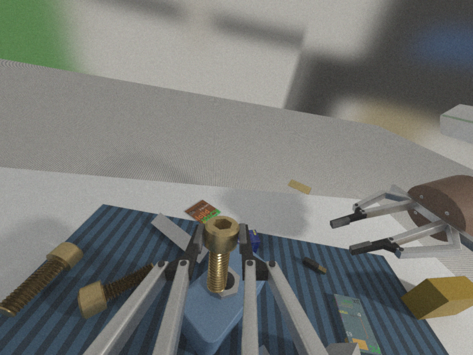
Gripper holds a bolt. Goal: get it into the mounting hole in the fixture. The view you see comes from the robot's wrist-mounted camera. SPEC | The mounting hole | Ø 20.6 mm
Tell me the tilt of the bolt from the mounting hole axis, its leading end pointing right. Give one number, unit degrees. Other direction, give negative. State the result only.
6
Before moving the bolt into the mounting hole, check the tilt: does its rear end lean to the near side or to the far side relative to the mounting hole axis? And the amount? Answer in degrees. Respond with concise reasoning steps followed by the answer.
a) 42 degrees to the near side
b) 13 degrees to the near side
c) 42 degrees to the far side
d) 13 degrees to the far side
If it were straight, the bolt would be seen about 27° from end-on
It's seen about 40° from end-on
Its rear end leans 40 - 27 = 13° to the far side, so its leading end points to the near side
Answer: d
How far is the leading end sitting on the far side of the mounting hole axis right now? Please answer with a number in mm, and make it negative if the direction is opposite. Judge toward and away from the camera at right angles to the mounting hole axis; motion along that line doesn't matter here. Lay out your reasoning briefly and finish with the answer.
Leading end at (216,284), mounting hole at (225,280)
Gap along the axis ≈ 8.4 mm
Pushed straight in, it lands at (215,289)
Its miss has a component of 11.6 px to the near side
Scale that way ≈ 0.95 px/mm
Offset = 11.6 / 0.95 = 12.2 mm
Answer: -12.2
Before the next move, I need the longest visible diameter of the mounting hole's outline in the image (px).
19
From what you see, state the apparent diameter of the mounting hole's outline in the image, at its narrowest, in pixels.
18
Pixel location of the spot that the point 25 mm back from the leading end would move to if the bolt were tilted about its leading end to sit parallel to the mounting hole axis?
(219,271)
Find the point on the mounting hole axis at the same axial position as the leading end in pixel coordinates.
(226,275)
